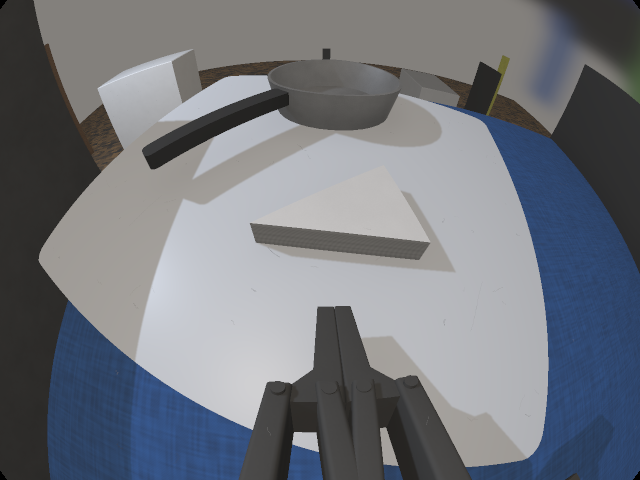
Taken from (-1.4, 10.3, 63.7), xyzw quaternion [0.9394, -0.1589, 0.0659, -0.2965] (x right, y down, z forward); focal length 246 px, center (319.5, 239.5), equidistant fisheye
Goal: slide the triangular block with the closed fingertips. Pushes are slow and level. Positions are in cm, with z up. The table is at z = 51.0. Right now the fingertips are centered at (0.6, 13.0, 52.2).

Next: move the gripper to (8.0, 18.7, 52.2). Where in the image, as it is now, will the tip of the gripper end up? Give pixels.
(403, 207)

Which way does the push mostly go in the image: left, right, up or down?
up

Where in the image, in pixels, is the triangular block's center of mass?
(356, 215)

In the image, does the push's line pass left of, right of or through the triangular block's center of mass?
Right of it

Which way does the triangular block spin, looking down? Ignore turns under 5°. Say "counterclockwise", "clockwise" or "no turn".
counterclockwise
